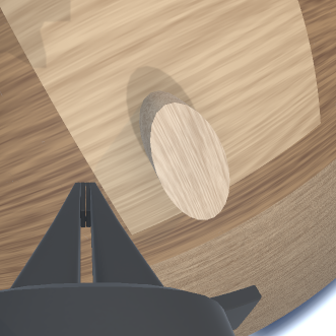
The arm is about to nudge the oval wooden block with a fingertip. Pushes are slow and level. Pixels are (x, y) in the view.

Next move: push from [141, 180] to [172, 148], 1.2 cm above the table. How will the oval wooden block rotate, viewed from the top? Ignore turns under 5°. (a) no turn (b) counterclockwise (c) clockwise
c
